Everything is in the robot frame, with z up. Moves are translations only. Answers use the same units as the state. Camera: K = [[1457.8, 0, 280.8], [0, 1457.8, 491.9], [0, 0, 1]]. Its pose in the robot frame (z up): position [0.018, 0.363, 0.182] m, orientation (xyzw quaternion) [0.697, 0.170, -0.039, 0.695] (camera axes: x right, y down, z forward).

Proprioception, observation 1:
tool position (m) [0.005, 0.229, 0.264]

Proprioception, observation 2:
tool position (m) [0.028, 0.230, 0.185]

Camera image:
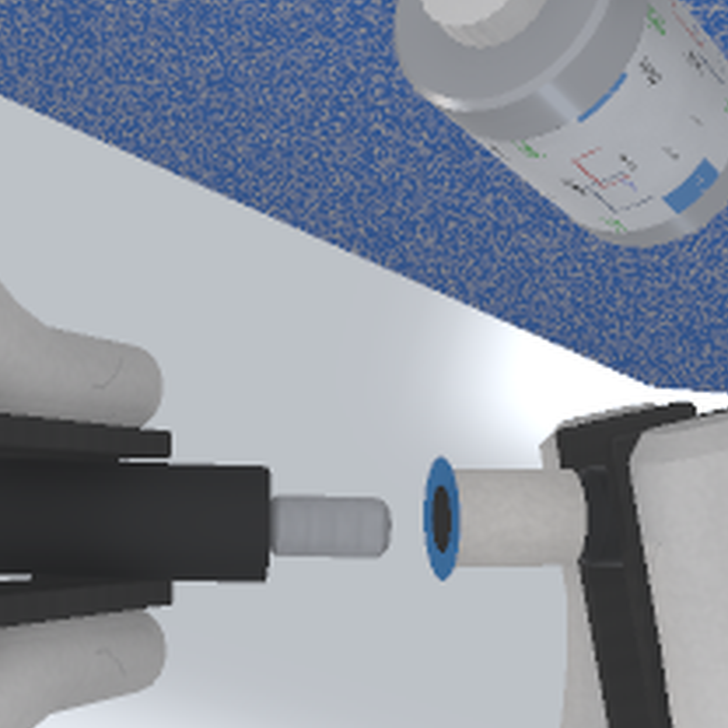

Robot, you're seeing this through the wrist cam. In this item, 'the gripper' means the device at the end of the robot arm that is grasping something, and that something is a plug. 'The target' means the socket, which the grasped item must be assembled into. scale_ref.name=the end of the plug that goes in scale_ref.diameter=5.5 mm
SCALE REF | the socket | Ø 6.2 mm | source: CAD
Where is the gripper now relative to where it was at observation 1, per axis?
[0.023, 0.001, -0.079]
